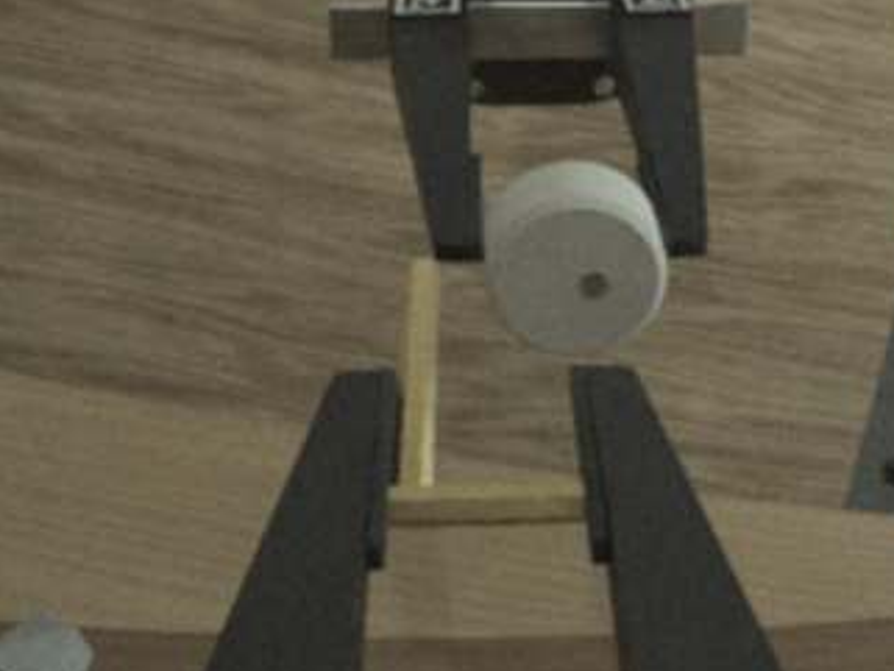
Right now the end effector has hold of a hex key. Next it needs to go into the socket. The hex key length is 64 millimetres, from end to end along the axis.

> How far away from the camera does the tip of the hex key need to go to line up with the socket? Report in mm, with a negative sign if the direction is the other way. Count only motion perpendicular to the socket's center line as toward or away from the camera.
+10.3
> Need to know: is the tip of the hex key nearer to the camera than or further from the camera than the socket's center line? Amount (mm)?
Nearer, 10.3 mm
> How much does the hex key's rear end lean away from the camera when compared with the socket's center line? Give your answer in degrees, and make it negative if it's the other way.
+1
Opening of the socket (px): (593,286)
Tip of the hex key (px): (423,269)
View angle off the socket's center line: 29°
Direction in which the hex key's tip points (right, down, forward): [-0.01, -0.34, 0.94]
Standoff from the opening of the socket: 9.5 mm
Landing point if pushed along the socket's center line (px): (424,242)
